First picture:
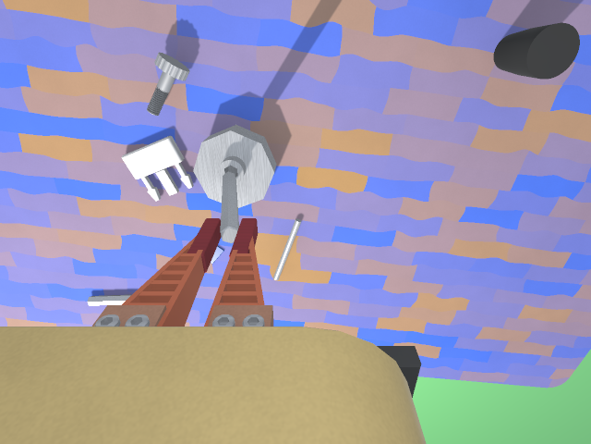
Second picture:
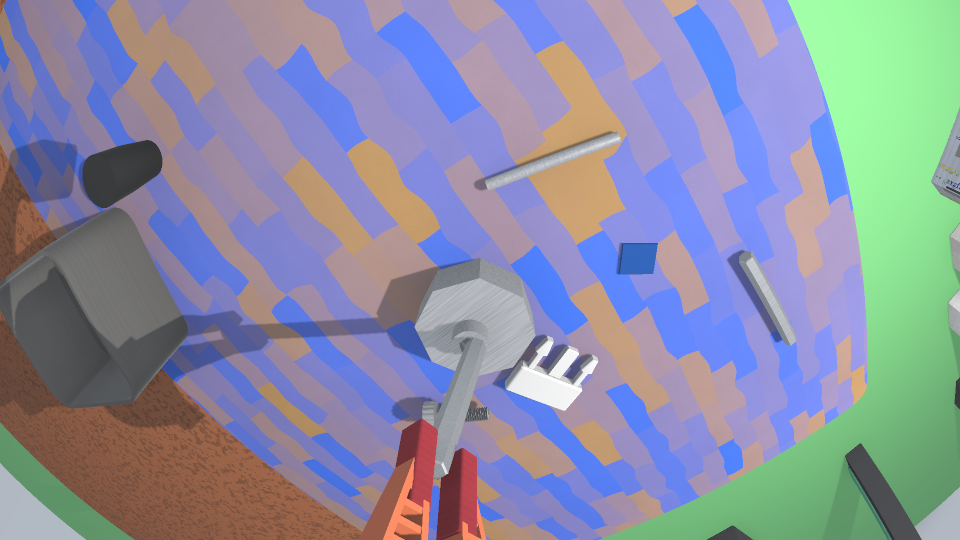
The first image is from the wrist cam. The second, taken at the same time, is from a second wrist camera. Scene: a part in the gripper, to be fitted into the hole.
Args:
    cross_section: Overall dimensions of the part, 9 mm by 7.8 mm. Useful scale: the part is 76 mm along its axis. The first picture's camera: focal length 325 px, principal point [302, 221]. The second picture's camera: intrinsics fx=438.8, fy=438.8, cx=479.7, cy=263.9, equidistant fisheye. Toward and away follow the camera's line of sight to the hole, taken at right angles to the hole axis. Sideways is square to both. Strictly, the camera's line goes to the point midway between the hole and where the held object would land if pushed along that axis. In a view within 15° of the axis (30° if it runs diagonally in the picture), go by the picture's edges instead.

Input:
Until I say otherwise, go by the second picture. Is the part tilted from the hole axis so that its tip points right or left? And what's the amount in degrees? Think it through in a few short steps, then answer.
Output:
Tip at [476, 345]
50 mm back along its center line: [451, 415]
If it were straight, that would be at [472, 433]
The difference has a component of 21.3 px left
At about 3.01 px/mm, that's 21.3 / 3.01 = 7.1 mm
Its tail end leans asin(7.1 / 50) = 8° that way, so its tip points right
Answer: Right, 8°

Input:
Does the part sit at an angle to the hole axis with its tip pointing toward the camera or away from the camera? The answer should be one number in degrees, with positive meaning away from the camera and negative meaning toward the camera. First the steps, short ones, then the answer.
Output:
Tip at [476, 345]
50 mm back along its center line: [451, 415]
If it were straight, that would be at [472, 433]
The difference has a component of 14.3 px toward the camera
At about 1.99 px/mm, that's 14.3 / 1.99 = 7.2 mm
Its tail end leans asin(7.2 / 50) = 8° that way, so its tip points away from the camera
Answer: 8
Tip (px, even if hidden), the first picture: [229, 177]
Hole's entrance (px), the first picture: [231, 172]
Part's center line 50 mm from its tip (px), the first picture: [229, 210]
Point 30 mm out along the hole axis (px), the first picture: [220, 189]
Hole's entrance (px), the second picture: [469, 346]
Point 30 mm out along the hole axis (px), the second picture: [466, 393]
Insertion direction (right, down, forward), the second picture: [0.02, -0.44, 0.90]
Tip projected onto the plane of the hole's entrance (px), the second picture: [476, 344]
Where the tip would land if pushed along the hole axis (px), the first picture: [230, 176]
